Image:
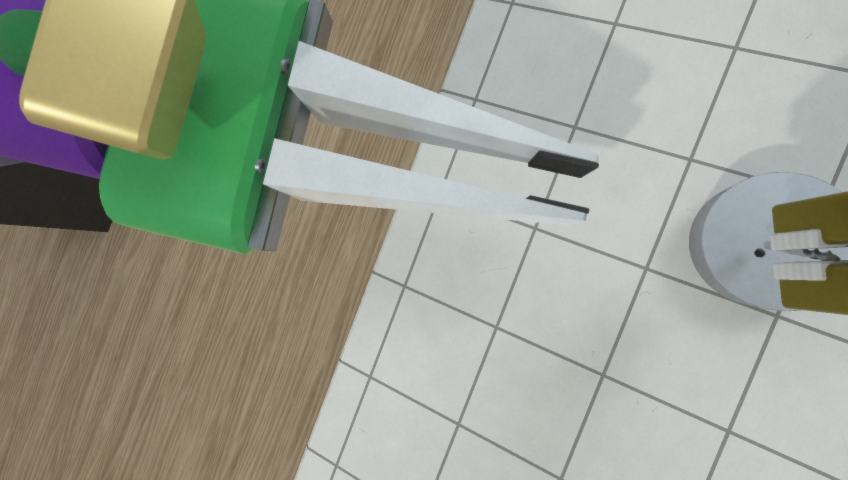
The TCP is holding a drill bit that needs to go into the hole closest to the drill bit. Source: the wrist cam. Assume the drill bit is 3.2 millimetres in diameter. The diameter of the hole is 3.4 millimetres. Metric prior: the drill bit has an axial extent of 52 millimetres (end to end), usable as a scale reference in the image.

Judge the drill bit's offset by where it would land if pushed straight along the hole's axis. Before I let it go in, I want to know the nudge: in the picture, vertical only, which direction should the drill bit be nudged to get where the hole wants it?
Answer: Down

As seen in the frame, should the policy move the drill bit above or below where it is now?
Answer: Below

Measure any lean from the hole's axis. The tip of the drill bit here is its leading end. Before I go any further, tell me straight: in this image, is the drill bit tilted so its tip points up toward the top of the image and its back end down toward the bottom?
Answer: Yes

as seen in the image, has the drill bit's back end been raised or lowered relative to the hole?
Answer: it's been lowered.

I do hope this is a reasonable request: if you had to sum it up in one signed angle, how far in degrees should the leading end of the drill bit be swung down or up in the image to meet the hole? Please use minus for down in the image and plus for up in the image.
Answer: -6°

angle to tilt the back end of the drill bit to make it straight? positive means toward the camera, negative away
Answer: -5°

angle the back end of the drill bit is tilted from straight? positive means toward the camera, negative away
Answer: +5°

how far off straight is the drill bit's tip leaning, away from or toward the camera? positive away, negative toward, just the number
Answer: +5°
